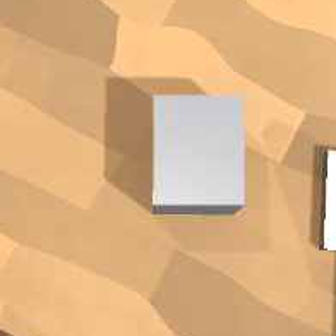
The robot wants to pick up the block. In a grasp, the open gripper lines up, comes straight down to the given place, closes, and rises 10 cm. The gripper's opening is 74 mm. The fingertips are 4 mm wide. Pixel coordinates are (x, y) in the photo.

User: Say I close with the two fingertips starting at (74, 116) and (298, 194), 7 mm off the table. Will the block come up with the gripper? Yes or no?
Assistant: Yes
